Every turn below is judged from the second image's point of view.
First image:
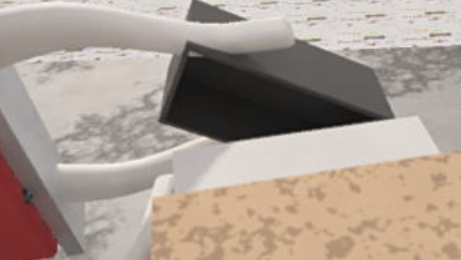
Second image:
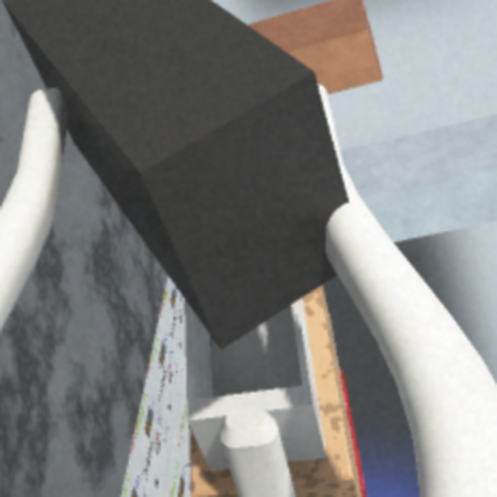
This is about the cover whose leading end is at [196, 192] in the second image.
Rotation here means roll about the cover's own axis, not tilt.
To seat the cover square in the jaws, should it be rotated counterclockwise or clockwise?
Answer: clockwise
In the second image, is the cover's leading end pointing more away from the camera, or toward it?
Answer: away
